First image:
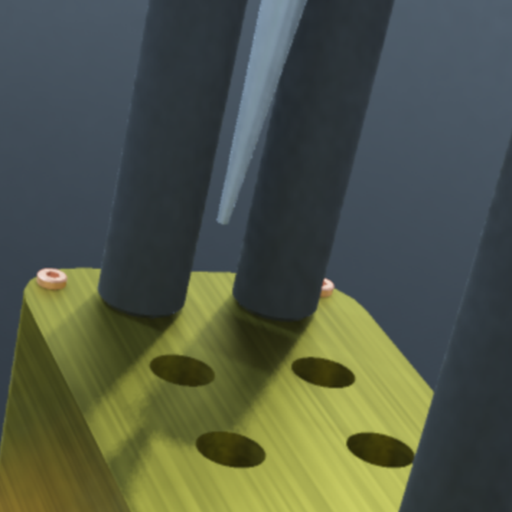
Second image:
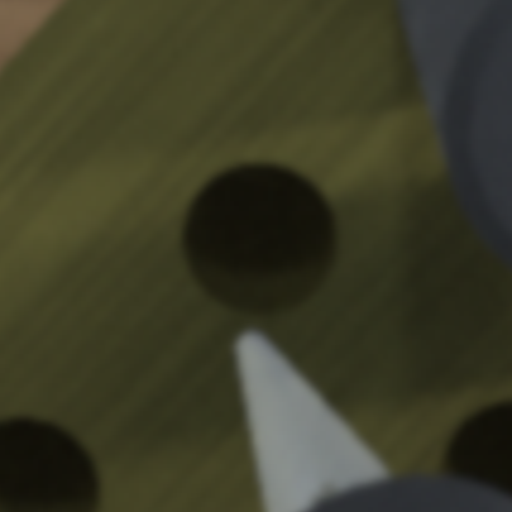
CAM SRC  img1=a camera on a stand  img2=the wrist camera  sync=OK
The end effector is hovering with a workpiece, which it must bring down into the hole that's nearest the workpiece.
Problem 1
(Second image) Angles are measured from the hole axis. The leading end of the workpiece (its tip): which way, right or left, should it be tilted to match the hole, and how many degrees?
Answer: Right, 8°
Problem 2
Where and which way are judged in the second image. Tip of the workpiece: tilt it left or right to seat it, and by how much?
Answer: Right by 8°
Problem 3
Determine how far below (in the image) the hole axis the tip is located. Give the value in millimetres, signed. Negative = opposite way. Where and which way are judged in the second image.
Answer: 1
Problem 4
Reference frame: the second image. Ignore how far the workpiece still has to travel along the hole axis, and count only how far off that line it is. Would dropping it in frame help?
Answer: No
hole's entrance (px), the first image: [182, 370]
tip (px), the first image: [222, 222]
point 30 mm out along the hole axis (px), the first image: [224, 171]
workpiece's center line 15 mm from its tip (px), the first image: [252, 113]
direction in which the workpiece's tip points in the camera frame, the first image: [-0.22, 0.88, 0.43]
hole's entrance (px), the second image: [260, 239]
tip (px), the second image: [252, 347]
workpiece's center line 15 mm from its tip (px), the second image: [289, 421]
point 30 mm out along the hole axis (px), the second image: [247, 355]
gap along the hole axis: 23 mm
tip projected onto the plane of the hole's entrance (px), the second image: [261, 259]
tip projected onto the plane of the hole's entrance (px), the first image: [190, 373]
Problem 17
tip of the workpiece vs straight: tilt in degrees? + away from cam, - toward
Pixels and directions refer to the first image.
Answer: -7°
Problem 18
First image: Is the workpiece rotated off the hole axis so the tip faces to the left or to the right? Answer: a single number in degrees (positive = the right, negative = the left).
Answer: -3
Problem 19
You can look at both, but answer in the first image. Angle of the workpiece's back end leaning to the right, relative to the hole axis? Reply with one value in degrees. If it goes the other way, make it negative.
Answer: 3
